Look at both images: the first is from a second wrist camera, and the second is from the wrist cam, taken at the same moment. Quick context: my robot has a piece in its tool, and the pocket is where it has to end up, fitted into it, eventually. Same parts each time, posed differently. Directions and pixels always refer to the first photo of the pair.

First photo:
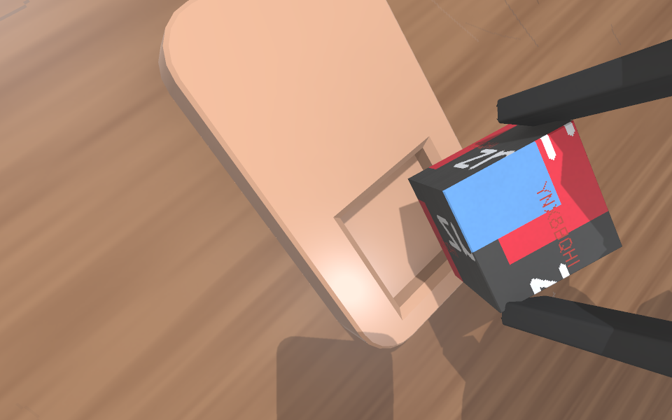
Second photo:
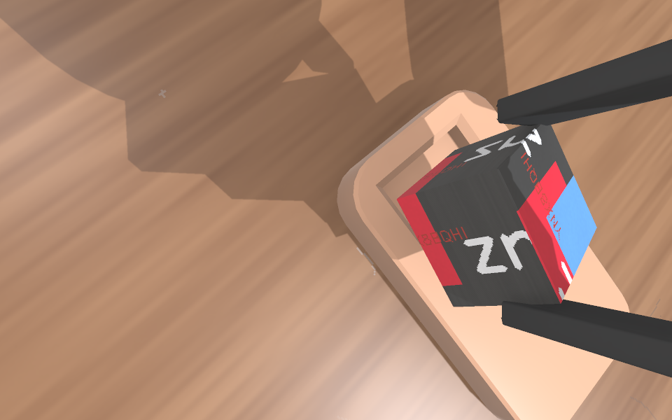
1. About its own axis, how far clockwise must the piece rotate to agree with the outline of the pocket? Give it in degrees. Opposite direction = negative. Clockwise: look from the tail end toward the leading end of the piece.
-6
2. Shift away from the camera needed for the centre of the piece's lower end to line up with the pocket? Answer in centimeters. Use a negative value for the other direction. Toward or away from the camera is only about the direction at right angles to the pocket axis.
-0.90
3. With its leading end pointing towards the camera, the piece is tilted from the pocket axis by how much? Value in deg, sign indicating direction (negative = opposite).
-19
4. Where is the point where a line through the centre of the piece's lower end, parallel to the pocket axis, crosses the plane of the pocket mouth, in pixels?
[447, 199]
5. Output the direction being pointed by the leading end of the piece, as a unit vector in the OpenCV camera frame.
[-0.11, -0.17, 0.98]
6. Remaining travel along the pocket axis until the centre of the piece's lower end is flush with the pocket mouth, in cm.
1.18 cm

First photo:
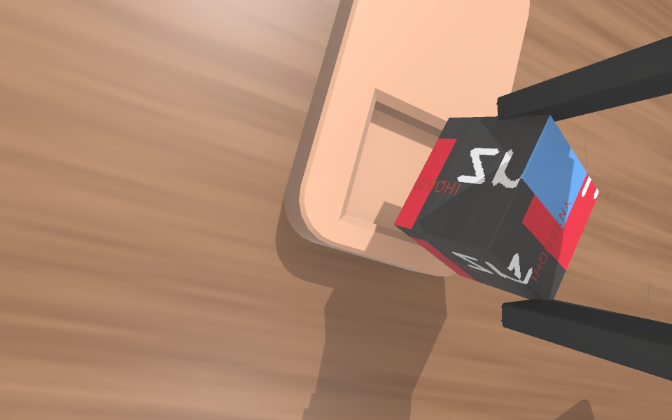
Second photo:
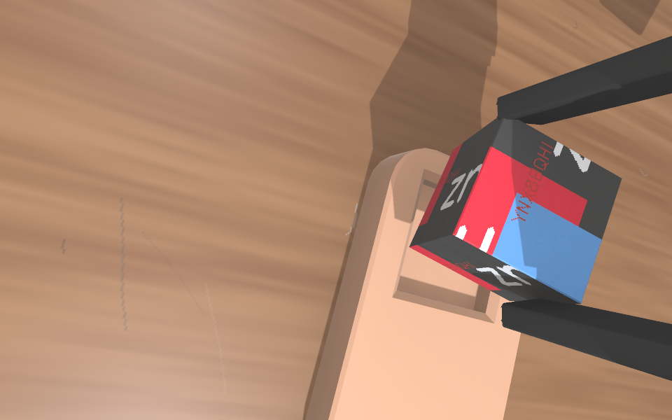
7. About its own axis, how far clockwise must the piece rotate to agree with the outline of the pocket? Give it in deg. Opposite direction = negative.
-13
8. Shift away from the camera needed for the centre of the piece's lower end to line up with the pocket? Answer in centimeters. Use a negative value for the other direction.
-0.24
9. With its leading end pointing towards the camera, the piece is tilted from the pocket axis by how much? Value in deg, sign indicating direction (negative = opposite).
11
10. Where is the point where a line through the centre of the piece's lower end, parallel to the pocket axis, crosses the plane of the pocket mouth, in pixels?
[425, 202]
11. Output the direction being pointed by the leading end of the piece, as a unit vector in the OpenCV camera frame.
[-0.57, -0.15, 0.81]
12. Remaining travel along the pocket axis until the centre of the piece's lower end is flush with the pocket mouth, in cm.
1.11 cm

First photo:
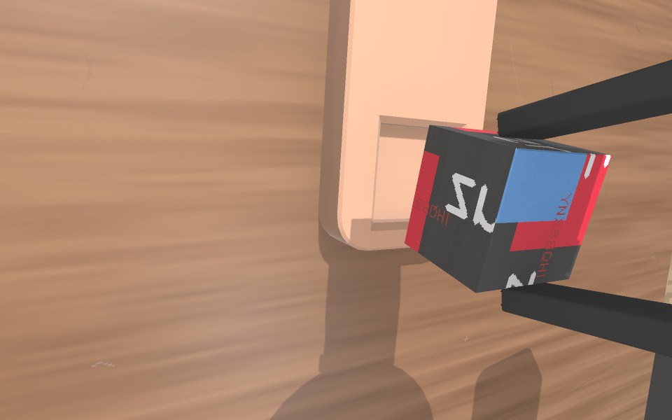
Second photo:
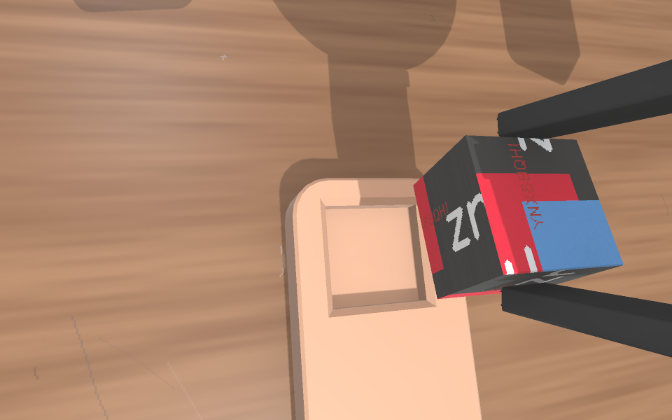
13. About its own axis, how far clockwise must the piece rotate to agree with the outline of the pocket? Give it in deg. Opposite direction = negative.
0
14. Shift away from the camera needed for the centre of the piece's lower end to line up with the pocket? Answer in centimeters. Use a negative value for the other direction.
1.18
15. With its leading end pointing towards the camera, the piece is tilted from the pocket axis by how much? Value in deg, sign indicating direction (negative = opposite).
1
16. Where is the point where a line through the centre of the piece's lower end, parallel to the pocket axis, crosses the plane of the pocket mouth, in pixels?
[388, 175]
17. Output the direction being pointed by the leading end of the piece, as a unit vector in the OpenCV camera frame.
[-0.44, -0.34, 0.83]
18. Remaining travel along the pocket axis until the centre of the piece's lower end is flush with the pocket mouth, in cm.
2.96 cm

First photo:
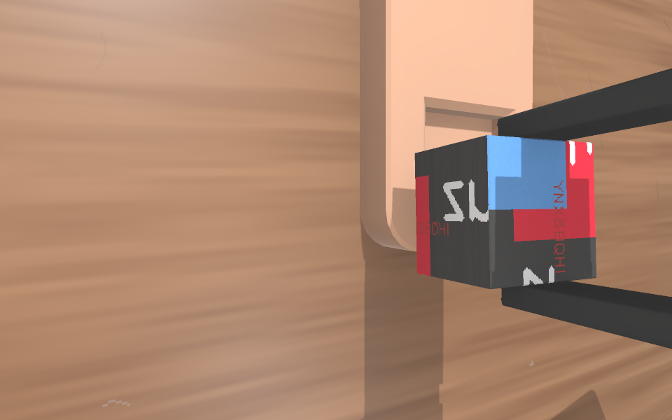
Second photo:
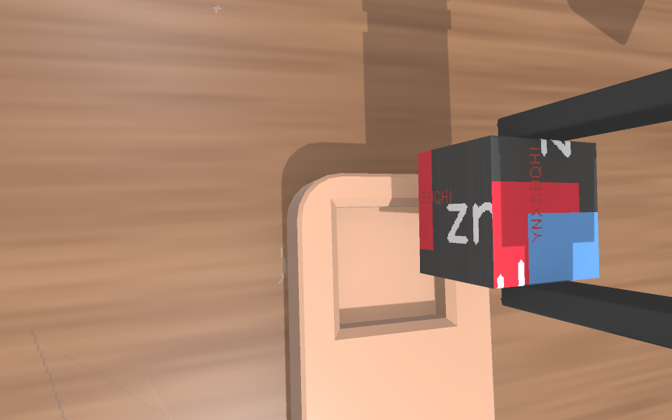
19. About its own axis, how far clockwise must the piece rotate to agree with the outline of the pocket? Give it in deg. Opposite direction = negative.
0
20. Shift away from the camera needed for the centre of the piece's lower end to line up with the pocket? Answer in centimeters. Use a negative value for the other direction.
1.40
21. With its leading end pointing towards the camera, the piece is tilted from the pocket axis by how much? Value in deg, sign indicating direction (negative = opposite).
-5
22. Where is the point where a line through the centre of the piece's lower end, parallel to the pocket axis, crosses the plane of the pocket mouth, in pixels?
[433, 211]
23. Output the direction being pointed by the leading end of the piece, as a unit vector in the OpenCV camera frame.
[-0.38, 0.02, 0.92]
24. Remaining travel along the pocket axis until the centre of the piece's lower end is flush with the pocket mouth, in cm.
1.05 cm
